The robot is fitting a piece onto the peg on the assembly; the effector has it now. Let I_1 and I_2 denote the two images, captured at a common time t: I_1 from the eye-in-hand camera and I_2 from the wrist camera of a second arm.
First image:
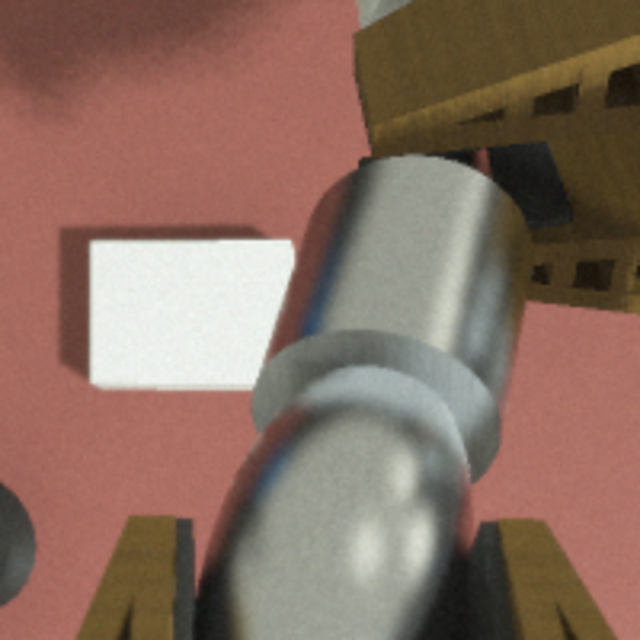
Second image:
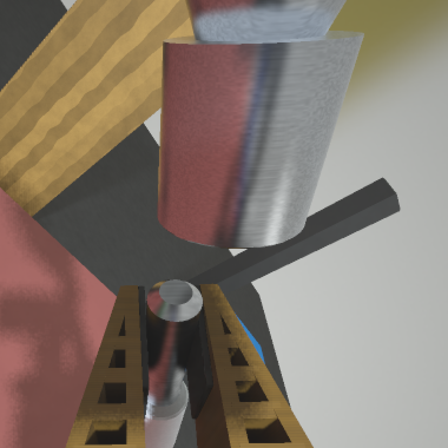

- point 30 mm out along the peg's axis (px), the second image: (206, 95)
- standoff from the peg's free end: 11 mm
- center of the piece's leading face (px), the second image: (228, 216)
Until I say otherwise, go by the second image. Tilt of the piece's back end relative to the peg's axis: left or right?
left
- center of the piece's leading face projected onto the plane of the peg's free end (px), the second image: (214, 269)
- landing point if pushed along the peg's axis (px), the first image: (406, 185)
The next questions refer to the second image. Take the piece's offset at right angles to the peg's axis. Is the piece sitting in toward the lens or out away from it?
out
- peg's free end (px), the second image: (175, 291)
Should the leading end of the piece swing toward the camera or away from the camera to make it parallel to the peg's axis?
away
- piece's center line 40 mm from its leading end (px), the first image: (325, 612)
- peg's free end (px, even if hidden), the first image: (455, 241)
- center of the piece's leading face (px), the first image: (415, 260)
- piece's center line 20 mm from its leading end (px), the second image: (256, 47)
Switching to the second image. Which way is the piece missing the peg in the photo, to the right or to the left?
It's missing it to the right.
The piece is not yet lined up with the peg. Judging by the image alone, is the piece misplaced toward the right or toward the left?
Toward the right
